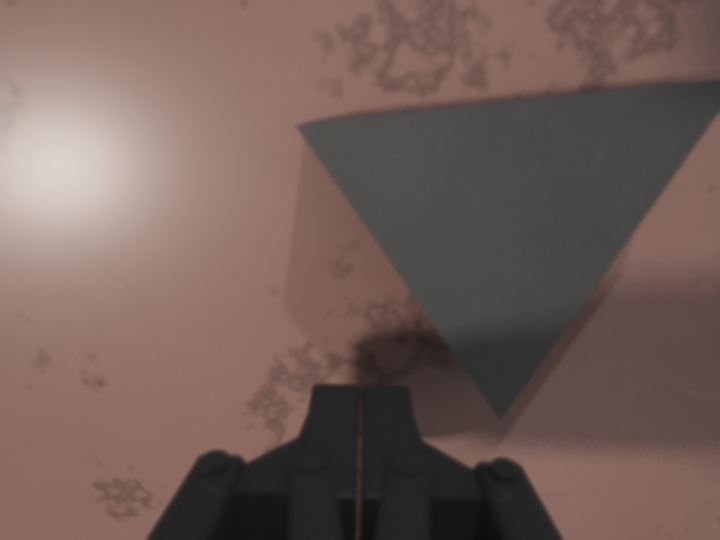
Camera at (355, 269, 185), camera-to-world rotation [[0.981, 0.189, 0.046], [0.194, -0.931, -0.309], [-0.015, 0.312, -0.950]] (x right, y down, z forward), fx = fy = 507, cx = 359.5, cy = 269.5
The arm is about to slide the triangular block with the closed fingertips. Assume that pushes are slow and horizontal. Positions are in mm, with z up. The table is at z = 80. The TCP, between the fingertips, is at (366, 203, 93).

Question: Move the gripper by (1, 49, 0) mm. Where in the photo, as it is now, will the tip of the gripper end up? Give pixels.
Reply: (419, 212)

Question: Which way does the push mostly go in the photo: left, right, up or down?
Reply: up

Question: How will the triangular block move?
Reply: It slides, and turns clockwise by about 15° (seen from above).
